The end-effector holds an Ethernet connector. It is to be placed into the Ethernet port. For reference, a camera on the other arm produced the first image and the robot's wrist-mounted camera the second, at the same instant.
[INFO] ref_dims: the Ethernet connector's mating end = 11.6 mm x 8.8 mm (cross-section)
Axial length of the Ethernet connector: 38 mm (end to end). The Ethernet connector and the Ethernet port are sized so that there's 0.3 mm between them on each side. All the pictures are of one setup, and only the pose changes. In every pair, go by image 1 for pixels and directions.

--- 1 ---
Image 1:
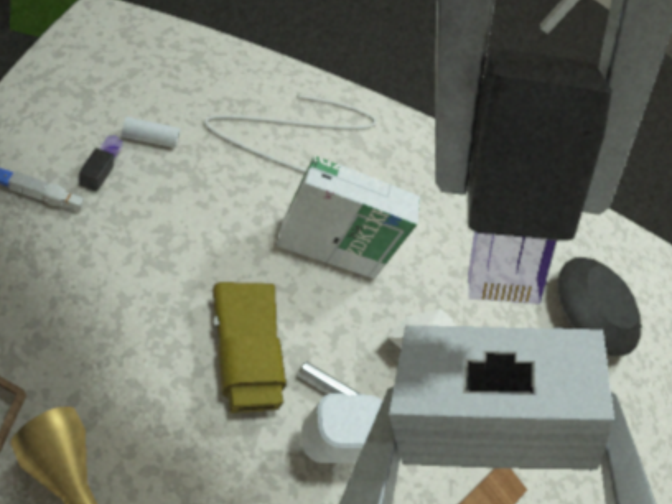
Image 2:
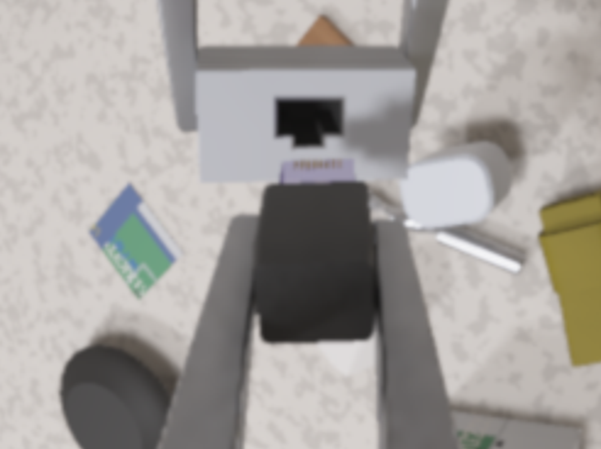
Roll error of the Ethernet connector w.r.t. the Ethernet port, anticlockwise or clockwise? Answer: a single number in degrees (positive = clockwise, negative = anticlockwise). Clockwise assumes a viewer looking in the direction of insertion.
-5
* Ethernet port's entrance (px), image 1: (499, 376)

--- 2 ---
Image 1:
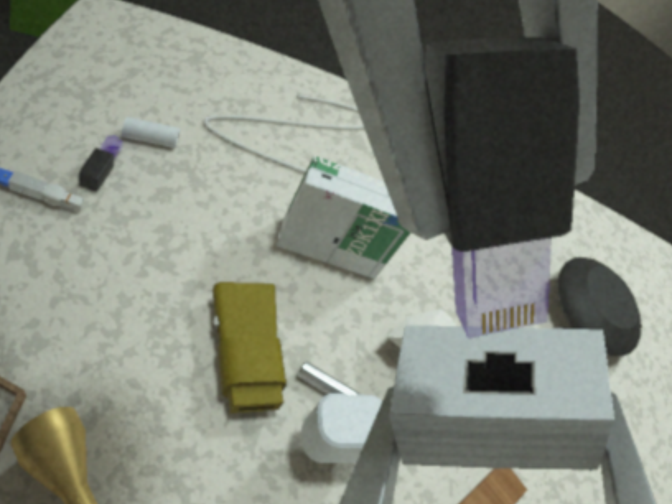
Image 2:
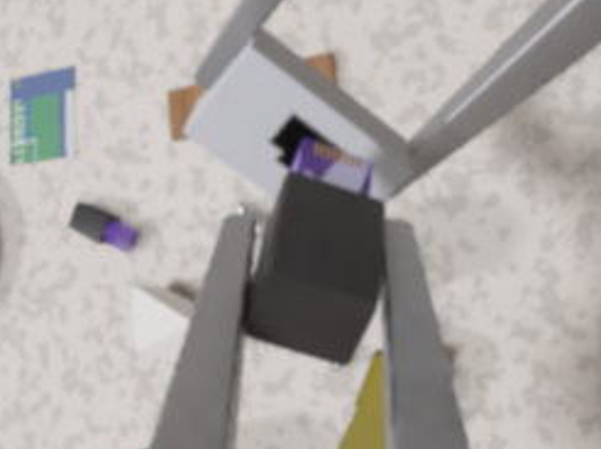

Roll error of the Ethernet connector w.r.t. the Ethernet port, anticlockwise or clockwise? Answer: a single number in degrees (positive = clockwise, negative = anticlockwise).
-20
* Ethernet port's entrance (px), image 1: (499, 376)

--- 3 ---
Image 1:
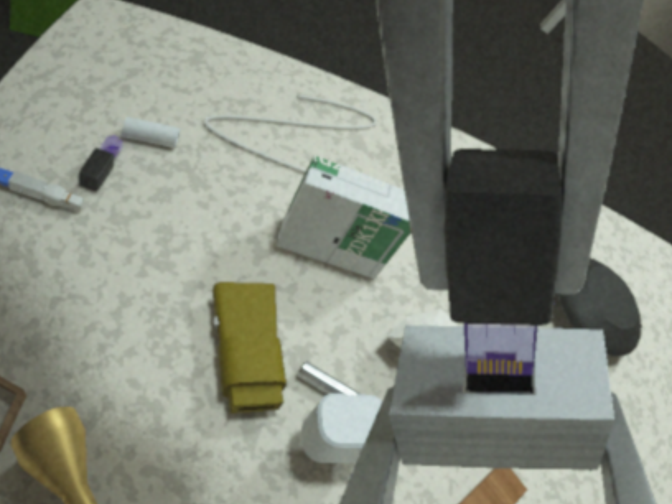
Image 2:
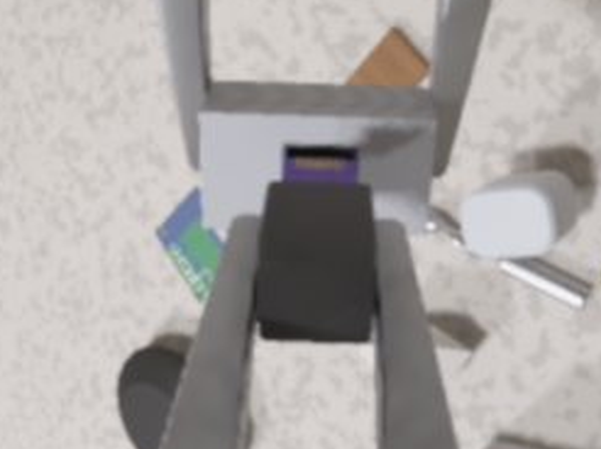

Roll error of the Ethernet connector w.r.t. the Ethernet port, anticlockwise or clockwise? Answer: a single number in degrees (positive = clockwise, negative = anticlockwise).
0
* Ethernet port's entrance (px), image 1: (499, 376)

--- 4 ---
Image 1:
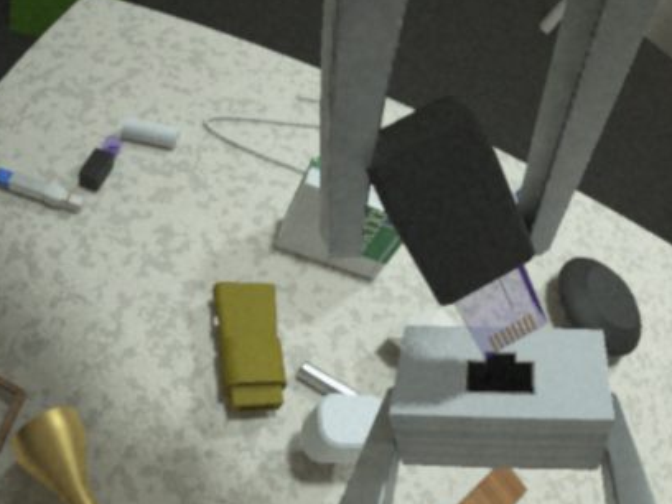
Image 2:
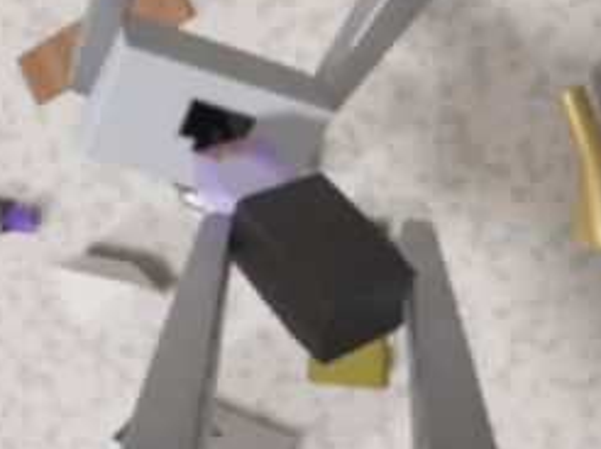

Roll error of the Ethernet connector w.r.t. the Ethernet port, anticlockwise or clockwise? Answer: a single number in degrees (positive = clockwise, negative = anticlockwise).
-24
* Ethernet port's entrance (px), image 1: (499, 376)
